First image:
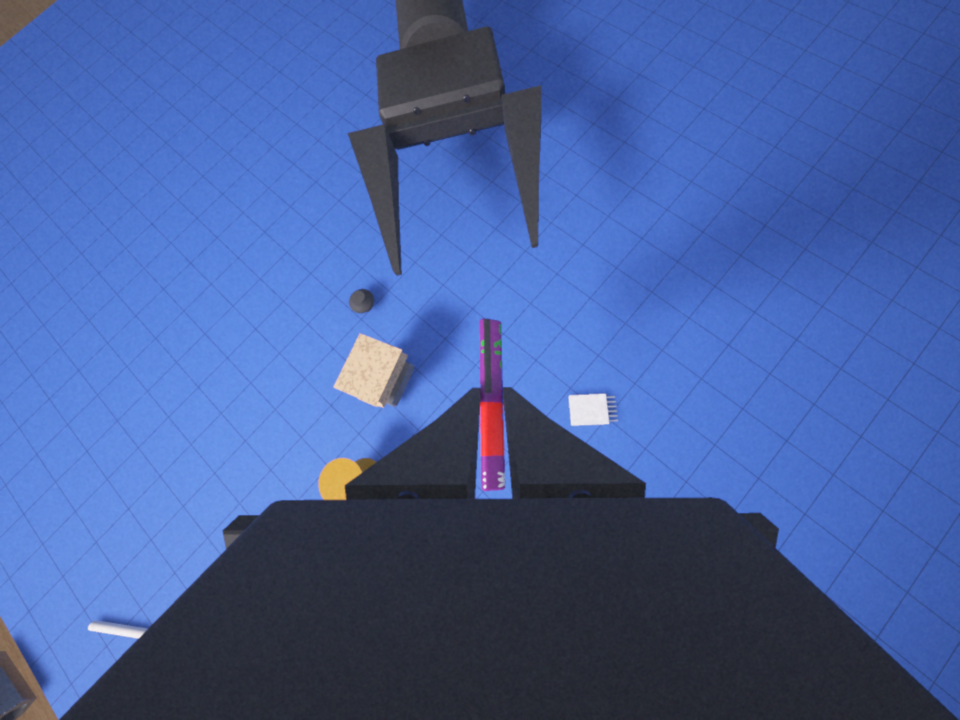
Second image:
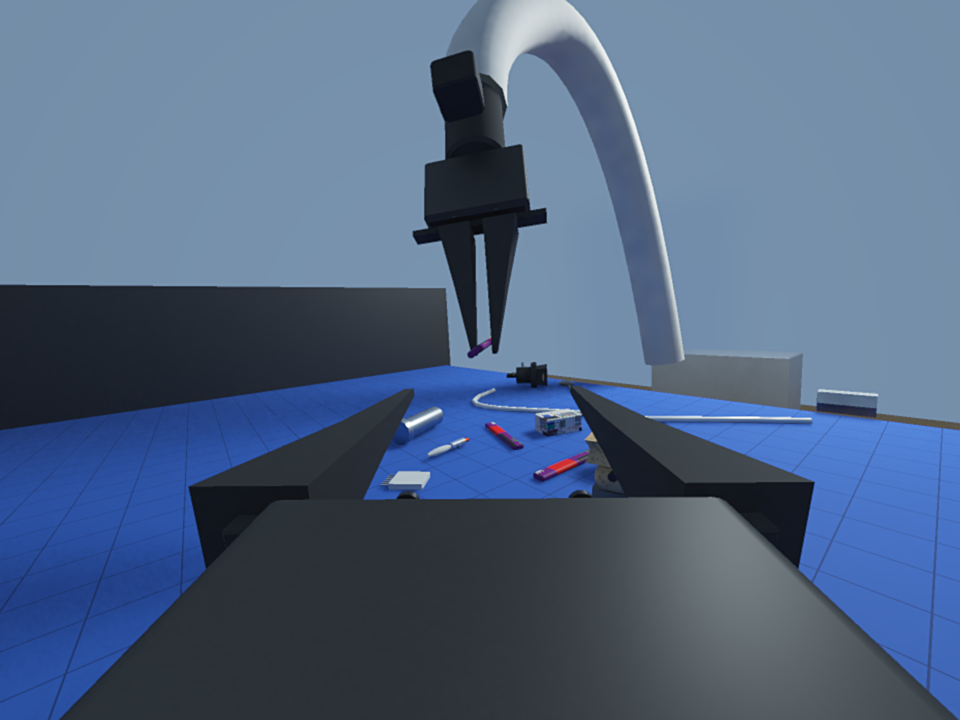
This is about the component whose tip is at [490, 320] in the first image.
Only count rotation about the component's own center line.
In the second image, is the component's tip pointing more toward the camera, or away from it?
toward
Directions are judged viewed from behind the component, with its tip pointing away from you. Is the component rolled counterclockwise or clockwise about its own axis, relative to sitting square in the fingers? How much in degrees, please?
clockwise, 28.5°
